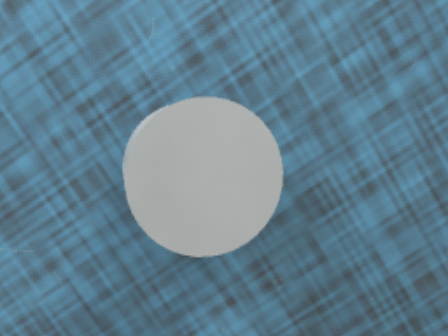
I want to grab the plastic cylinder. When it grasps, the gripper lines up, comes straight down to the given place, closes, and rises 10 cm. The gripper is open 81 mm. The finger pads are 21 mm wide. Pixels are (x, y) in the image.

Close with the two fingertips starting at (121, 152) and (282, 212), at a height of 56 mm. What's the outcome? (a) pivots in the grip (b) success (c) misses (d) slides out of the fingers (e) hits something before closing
b
